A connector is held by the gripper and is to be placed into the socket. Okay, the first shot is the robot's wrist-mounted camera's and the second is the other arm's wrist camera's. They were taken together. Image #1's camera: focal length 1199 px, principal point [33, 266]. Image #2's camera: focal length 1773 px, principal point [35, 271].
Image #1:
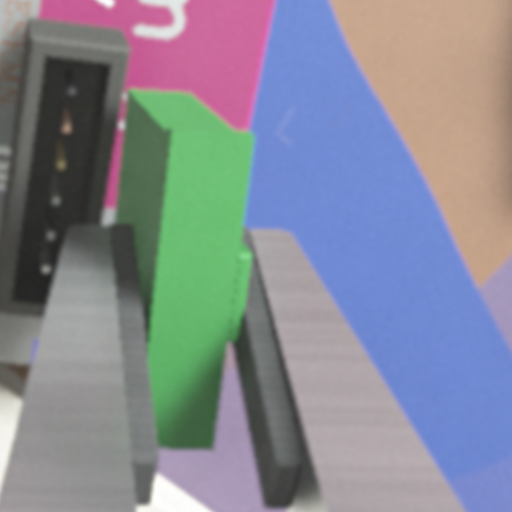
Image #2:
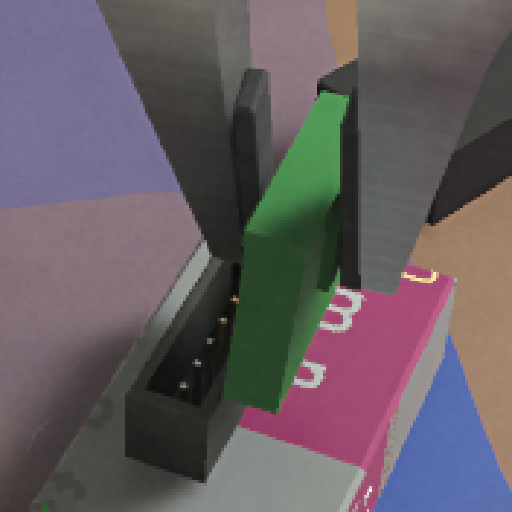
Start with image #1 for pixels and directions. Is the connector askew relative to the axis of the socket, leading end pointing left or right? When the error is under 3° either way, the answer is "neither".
left
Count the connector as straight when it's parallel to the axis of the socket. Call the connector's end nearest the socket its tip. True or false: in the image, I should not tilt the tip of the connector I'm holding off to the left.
True
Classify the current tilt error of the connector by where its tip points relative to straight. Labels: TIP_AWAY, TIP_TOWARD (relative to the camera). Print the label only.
TIP_AWAY
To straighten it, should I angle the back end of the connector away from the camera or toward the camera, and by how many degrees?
Away from the camera, 3.0 degrees
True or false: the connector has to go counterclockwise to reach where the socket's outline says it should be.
False.
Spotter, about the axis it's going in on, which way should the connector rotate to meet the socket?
Clockwise
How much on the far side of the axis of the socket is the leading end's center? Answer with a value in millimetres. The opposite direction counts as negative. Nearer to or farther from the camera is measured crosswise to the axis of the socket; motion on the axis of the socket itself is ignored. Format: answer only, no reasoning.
4.8
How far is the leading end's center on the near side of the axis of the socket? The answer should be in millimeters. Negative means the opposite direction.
-4.8
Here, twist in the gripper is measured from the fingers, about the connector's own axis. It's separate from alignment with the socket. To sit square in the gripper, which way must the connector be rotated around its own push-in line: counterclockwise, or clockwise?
It must be rotated counterclockwise, by 2.6 degrees.
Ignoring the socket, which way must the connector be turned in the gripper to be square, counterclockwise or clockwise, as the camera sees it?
It must be turned counterclockwise in the gripper.
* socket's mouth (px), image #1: [59, 187]
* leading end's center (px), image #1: [144, 218]
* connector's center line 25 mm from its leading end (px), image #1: [191, 294]
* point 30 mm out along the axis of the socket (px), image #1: [75, 293]
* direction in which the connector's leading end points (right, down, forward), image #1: [-0.08, -0.31, 0.95]
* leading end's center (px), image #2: [285, 334]
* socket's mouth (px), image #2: [217, 322]
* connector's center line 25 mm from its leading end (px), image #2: [314, 172]
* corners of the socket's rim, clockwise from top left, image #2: [233, 244], [284, 260], [199, 407], [144, 388]
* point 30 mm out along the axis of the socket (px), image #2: [226, 136]
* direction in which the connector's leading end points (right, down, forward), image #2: [-0.04, 0.76, 0.65]
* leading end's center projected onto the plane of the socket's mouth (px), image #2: [283, 352]
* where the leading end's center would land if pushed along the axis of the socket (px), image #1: [141, 209]
